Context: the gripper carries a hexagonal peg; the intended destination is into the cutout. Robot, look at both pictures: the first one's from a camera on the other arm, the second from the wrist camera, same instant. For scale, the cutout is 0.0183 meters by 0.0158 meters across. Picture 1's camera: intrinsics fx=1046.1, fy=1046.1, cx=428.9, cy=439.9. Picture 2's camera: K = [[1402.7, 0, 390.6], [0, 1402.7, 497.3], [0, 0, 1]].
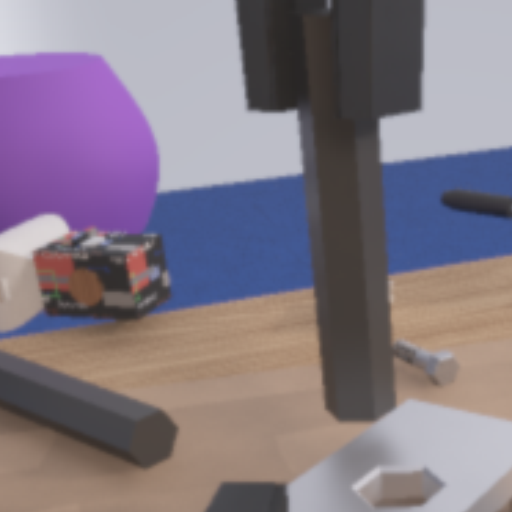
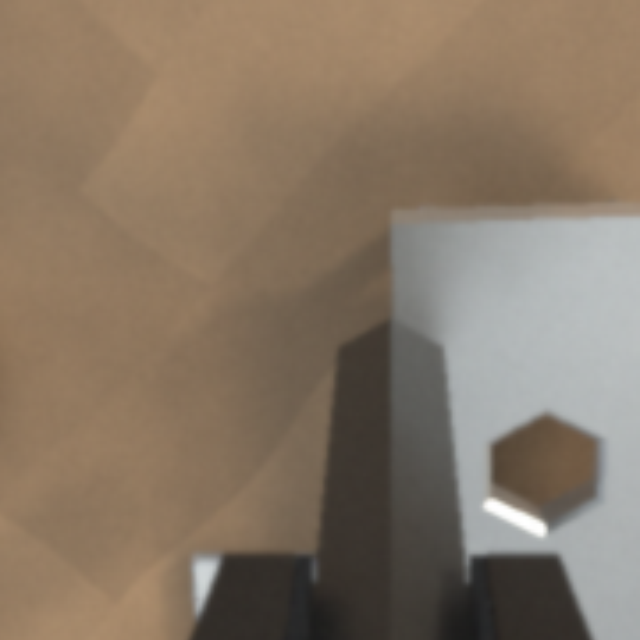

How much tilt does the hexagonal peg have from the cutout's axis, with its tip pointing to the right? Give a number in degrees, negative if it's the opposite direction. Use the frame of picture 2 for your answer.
0
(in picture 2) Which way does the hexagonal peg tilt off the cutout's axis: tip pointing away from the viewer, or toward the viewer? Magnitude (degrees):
1° away
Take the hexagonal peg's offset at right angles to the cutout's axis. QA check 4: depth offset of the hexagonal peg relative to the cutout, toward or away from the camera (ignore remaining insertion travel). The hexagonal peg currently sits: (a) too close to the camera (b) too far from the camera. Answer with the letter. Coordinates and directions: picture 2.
a
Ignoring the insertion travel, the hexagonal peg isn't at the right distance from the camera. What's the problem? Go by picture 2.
It's too close to the camera.
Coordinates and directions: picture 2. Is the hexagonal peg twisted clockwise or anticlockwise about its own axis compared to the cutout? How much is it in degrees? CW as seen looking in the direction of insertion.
2° clockwise
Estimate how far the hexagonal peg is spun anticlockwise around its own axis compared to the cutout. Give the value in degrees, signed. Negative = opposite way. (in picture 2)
-2
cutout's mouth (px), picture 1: (399, 486)
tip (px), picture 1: (360, 408)
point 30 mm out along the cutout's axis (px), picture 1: (390, 354)
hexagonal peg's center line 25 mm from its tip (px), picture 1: (352, 306)
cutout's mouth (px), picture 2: (545, 473)
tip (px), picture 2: (390, 376)
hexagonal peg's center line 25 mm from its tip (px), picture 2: (391, 449)
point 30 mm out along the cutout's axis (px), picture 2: (569, 574)
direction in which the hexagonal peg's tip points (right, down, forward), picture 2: [0.00, -0.43, 0.90]
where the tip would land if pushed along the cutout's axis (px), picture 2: (390, 361)
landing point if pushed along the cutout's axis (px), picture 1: (362, 430)
